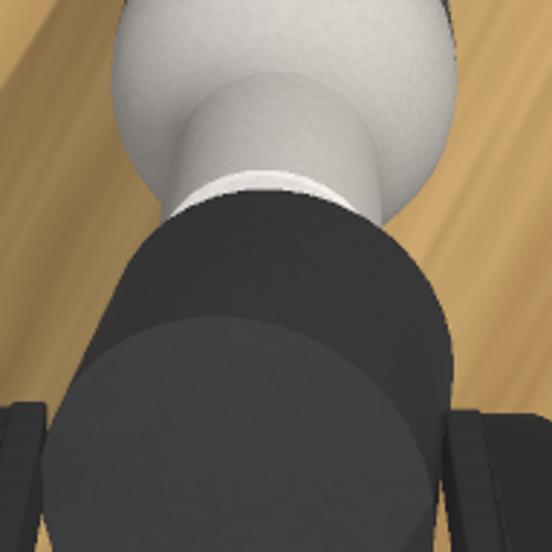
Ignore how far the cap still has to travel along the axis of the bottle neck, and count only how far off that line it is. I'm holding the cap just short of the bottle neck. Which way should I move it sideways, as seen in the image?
Left.
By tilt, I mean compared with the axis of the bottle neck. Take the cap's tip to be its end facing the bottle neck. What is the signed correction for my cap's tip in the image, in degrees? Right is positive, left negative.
-6°
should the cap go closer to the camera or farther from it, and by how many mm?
farther from the camera, 4.1 mm
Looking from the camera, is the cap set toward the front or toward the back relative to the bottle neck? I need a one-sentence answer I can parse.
It is set toward the front.
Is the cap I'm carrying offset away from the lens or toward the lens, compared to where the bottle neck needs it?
It's offset toward the lens.
